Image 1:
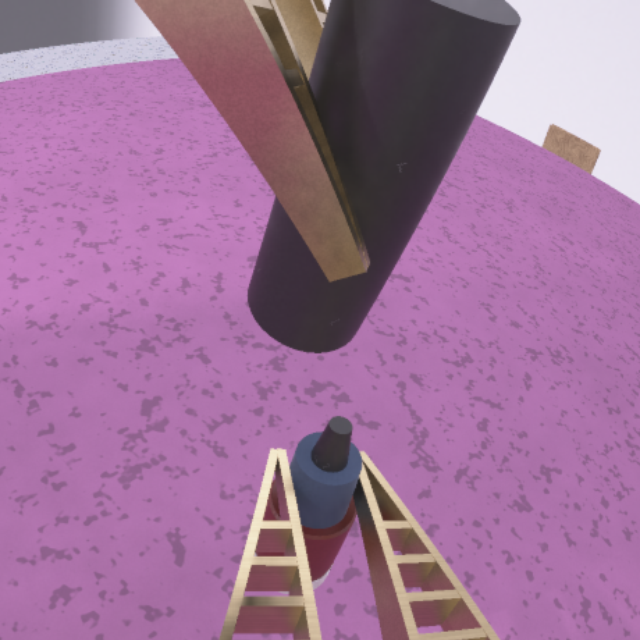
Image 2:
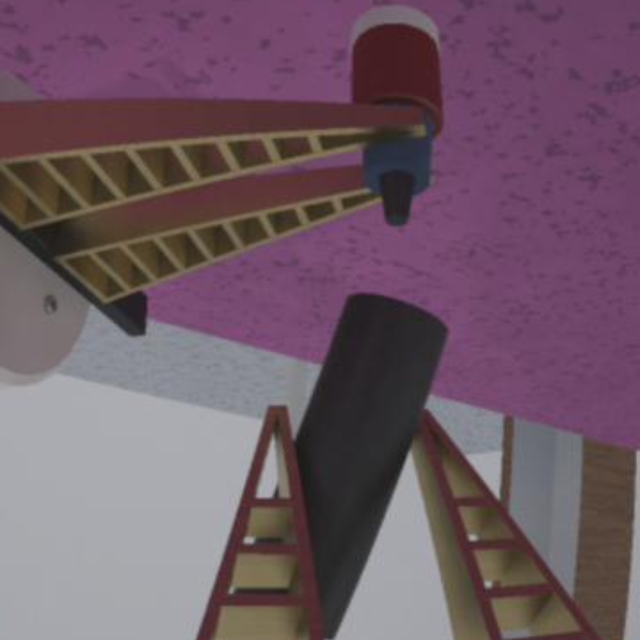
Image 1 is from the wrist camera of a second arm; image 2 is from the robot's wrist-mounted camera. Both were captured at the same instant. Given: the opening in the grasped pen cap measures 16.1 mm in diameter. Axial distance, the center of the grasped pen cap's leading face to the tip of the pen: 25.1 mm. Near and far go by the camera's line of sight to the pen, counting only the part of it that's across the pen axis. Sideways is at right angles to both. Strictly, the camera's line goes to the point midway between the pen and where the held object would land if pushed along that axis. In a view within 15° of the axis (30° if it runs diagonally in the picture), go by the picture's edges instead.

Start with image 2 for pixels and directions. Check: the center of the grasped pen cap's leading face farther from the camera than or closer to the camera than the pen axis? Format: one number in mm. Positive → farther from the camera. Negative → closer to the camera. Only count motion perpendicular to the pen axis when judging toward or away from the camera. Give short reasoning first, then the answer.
Image 2: leading end at (397, 315), pen at (396, 221)
Image 1: leading end at (304, 305), pen at (340, 425)
Let g be the gap along the axis, d the offset away from image 2's camera, and s the offset to the right in image 2
s ≈ 0.8 mm
In image 2 it looks 16.0 mm out along the axis: 0.87 g + 0.49 d = 16.0
In image 1 it looks -11.4 mm across the axis (right is positive): 0.96 d - 0.3 s = -11.4
Solving: g = 24.9 mm, d = -11.6 mm
=> -11.6
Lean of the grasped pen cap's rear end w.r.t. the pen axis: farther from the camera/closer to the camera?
farther
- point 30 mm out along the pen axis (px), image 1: (383, 292)
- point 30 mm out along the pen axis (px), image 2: (390, 364)
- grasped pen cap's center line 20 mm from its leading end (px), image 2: (359, 426)
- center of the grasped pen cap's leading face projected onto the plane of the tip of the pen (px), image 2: (400, 189)
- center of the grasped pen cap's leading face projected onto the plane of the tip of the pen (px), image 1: (280, 414)
